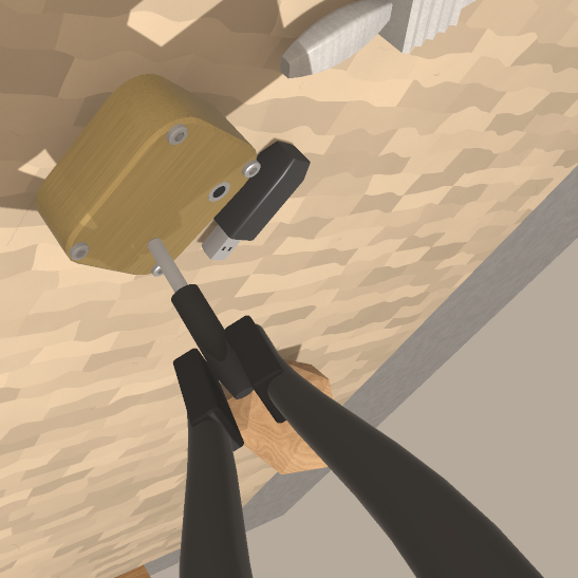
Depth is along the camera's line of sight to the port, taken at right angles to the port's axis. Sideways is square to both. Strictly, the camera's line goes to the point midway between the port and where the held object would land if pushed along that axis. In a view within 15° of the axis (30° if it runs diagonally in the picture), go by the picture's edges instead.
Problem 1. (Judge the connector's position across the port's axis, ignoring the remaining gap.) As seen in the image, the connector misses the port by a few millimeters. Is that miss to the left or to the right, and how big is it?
To the left, 22 mm
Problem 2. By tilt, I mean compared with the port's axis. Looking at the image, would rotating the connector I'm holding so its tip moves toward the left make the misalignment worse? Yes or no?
No
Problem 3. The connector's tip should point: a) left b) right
a
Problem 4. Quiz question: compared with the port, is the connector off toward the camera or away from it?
Toward it
